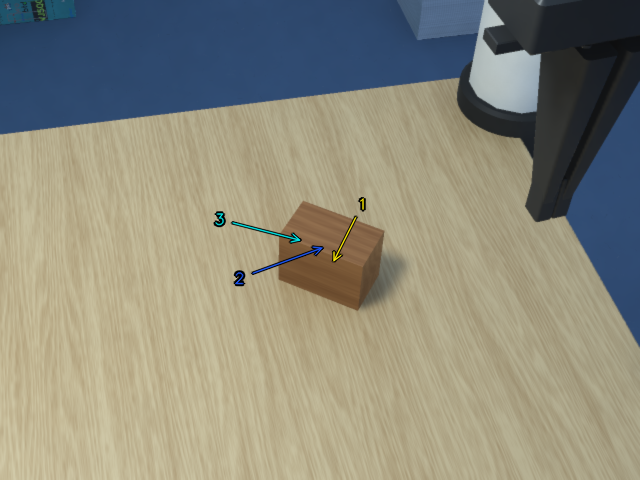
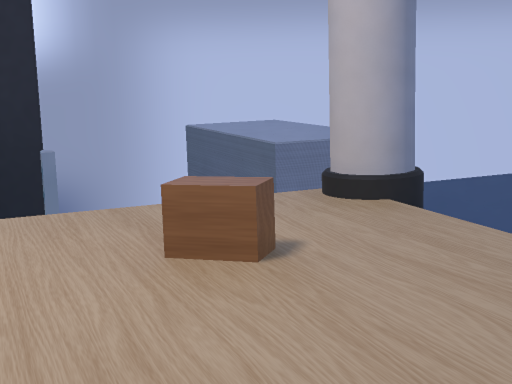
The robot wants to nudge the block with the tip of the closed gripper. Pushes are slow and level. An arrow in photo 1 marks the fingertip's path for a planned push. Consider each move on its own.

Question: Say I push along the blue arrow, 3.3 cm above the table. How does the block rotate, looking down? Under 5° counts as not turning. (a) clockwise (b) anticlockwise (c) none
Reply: a

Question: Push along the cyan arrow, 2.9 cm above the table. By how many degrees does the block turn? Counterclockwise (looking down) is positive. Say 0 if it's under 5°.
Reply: 0
